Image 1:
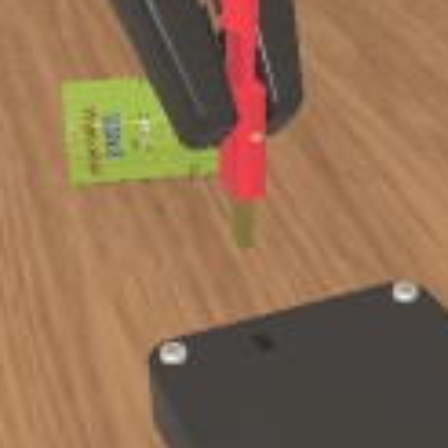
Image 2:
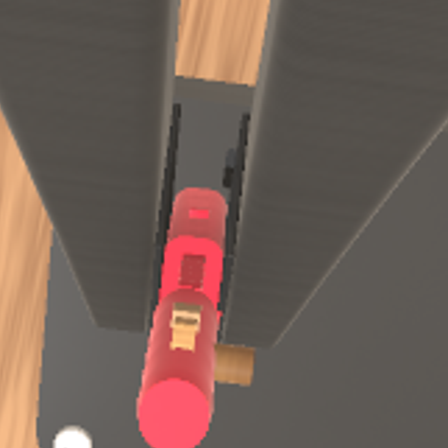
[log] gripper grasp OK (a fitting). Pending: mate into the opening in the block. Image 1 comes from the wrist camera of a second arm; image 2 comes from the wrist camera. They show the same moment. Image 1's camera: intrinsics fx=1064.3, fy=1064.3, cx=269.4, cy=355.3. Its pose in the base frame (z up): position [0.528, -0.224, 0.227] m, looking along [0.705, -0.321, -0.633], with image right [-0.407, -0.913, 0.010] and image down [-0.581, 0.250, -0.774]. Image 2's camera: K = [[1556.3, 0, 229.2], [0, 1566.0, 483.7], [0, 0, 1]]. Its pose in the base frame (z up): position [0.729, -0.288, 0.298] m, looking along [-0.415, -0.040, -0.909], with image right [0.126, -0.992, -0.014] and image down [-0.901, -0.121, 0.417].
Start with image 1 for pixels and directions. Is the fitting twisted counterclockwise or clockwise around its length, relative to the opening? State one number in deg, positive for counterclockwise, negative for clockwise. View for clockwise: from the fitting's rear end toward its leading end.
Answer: 0
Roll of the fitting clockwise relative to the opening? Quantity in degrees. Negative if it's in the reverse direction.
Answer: 0
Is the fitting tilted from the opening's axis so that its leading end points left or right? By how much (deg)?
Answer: 0 degrees
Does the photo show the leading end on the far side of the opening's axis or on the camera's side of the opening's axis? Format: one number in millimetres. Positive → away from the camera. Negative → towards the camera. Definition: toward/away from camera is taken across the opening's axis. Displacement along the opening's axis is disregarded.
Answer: -1.1
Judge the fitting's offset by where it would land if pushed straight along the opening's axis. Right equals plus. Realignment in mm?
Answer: 4.1 mm
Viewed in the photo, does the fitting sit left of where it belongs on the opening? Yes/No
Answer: Yes
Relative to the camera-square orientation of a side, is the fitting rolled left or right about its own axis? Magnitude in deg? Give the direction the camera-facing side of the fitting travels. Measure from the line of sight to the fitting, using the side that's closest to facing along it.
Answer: Unclear from this view: probably between 18 degrees left and 41 degrees right. I'd look again from closer, or from another side.
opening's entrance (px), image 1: [263, 342]
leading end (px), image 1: [242, 242]
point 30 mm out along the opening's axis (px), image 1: [264, 214]
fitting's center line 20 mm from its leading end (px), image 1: [241, 145]
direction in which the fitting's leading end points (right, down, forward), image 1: [-0.01, 0.78, 0.63]
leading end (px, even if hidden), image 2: [200, 209]
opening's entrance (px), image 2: [236, 169]
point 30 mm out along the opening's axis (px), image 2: [234, 231]
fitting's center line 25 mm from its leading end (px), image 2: [192, 271]
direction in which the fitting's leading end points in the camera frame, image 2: [0.01, -0.41, 0.91]
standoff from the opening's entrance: 24.6 mm
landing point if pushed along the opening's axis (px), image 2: [205, 161]
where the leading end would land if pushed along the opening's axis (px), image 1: [243, 345]
